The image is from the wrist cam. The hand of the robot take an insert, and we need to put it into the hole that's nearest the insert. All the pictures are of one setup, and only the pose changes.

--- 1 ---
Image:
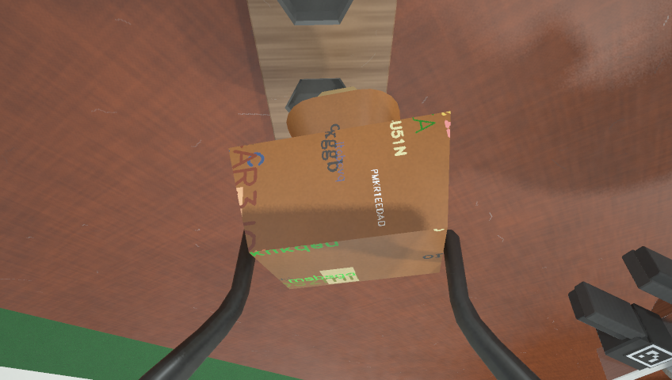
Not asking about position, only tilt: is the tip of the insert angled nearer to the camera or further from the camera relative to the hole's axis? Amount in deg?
nearer, 7°

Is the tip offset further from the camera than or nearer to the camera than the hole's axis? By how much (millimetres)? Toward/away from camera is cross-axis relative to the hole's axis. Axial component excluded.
nearer, 9.4 mm
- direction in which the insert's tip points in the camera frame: [-0.06, -0.84, 0.54]

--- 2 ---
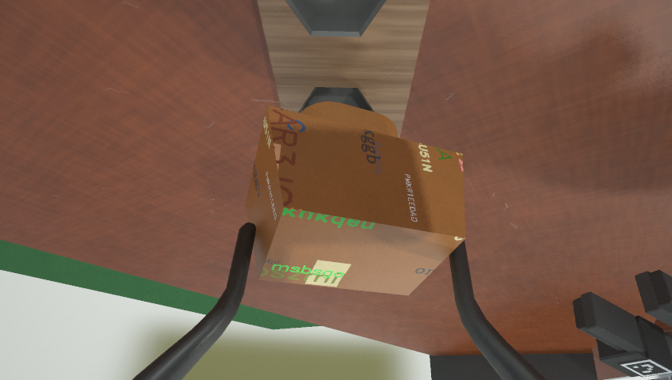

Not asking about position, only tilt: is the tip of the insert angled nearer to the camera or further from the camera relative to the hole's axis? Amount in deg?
further, 13°

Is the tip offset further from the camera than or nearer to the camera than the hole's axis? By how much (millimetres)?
further, 1.6 mm
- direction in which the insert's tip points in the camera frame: [-0.07, -0.72, 0.69]

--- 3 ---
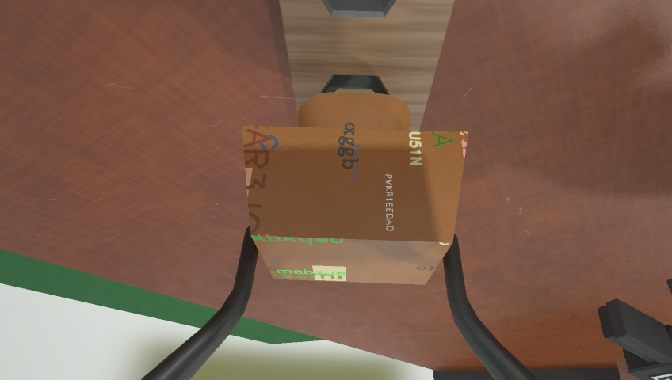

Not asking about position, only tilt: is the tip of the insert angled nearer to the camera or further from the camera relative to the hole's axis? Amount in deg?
0°

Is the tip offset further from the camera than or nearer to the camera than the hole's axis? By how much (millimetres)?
0.0 mm
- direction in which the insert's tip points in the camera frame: [0.04, -0.84, 0.54]

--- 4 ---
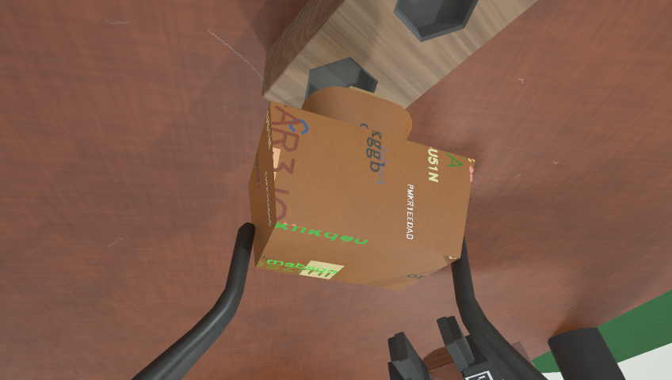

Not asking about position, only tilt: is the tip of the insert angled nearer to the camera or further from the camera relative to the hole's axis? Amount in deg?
nearer, 7°

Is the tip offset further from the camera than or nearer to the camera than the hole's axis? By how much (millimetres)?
nearer, 0.8 mm
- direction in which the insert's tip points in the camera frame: [0.04, -0.84, 0.54]

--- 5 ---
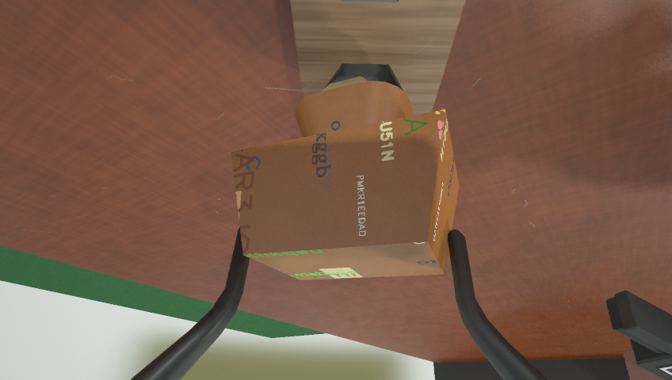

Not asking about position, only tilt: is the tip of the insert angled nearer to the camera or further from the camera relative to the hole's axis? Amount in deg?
nearer, 5°

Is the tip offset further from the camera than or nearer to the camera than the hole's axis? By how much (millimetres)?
nearer, 1.3 mm
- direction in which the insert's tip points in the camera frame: [0.04, -0.90, 0.44]

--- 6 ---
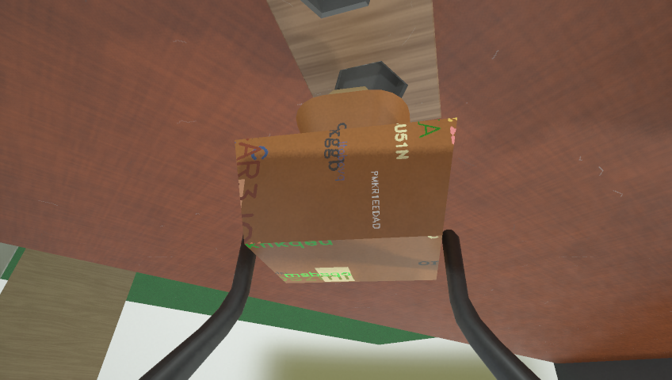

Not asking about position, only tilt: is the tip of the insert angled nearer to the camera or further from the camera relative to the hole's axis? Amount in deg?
0°

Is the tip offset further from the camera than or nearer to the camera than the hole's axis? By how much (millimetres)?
nearer, 3.2 mm
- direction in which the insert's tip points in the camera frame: [0.04, -0.85, 0.53]
